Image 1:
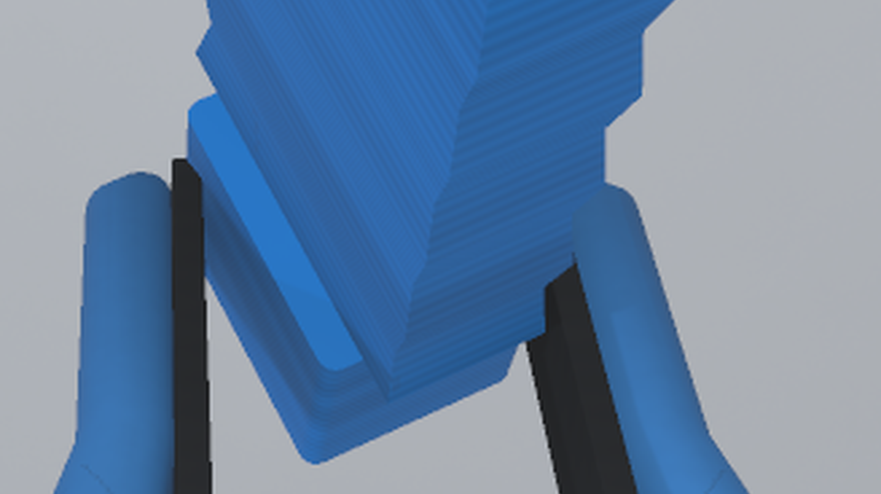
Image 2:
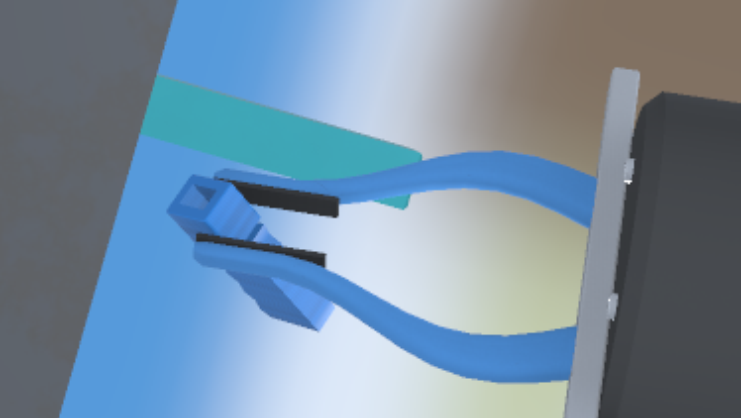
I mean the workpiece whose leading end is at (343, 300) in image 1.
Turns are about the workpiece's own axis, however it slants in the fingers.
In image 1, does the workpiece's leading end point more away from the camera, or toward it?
Away
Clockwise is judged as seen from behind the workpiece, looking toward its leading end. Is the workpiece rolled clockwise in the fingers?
No
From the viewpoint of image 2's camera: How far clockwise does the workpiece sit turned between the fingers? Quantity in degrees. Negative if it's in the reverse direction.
+26
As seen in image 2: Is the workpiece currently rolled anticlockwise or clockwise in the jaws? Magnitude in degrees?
26 degrees clockwise
